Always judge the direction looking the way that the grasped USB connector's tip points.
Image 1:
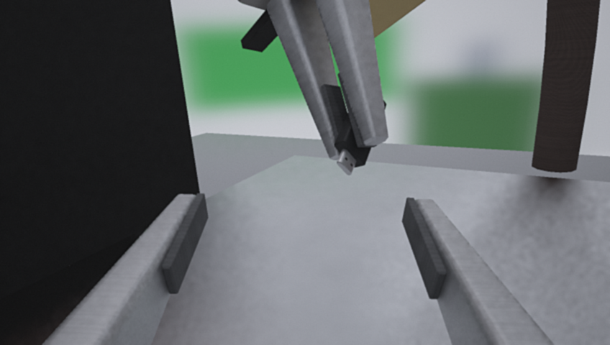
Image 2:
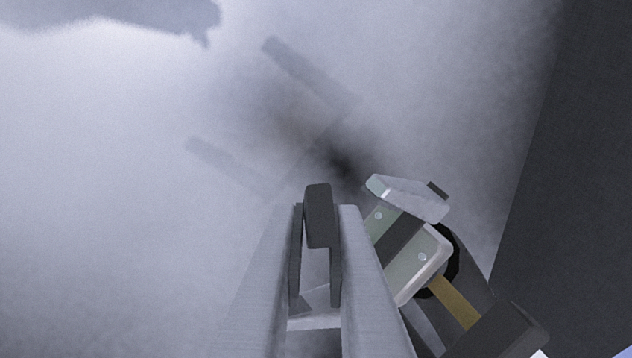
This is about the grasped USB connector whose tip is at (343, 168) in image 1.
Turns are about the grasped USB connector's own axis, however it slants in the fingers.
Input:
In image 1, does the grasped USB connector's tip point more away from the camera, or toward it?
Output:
Toward
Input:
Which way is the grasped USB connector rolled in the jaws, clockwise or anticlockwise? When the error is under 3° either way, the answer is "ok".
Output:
Anticlockwise
